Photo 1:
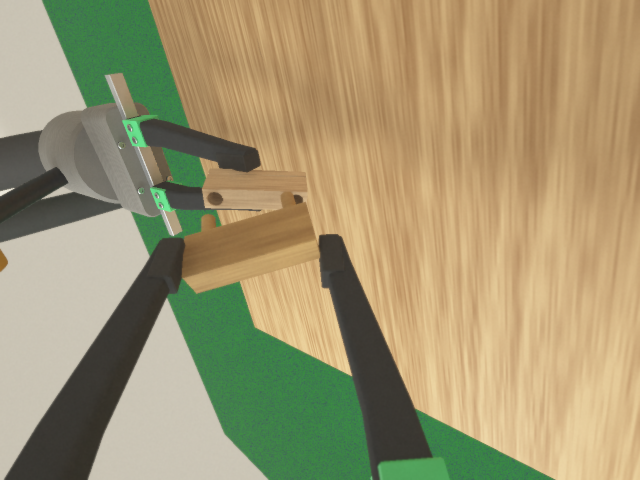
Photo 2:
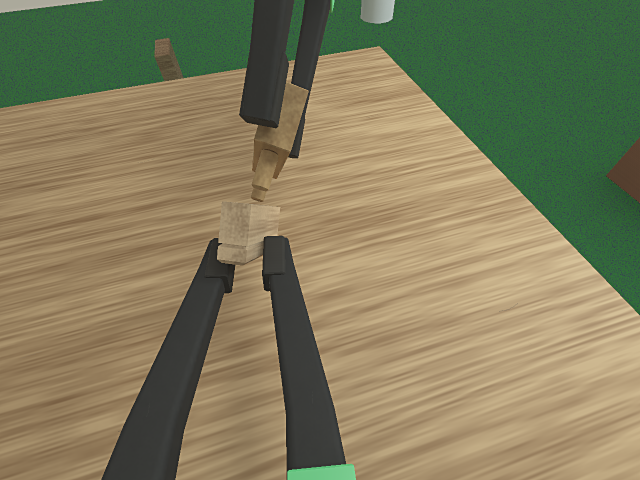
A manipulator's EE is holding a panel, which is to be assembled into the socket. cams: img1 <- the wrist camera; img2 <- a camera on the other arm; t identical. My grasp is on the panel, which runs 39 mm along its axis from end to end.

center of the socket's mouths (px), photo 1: (256,200)
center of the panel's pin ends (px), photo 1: (247,207)
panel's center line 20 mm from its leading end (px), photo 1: (250,235)
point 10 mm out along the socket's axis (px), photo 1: (254,210)
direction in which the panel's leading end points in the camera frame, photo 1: [-0.22, -0.74, 0.64]
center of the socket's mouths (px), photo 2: (256,204)
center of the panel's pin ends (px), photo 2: (258,195)
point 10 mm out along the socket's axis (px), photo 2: (258,182)
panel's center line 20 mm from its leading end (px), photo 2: (270,153)
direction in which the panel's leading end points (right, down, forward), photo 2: [-0.28, 0.96, -0.05]
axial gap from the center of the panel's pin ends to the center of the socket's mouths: 4.3 mm
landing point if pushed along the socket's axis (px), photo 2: (257,204)
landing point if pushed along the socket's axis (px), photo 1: (248,202)

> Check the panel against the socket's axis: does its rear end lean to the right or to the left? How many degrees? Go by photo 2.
11° right

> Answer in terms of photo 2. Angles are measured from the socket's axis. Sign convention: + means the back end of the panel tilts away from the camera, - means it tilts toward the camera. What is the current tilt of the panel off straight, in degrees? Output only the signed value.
+6

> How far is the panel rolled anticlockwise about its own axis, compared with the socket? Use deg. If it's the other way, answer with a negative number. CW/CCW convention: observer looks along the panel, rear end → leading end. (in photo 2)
16

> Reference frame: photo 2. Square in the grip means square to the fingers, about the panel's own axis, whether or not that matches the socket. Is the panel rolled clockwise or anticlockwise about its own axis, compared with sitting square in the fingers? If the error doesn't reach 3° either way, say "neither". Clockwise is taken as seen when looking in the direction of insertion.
anticlockwise

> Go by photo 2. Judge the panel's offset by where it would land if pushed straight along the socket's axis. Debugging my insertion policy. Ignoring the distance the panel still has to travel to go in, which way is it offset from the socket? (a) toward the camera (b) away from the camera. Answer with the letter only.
a

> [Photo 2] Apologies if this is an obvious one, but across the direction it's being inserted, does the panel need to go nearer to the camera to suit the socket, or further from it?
further

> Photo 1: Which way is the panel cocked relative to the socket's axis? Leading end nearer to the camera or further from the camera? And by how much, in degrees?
7° nearer

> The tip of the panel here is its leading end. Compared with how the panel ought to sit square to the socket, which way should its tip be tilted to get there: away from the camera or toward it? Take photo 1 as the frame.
Away from the camera
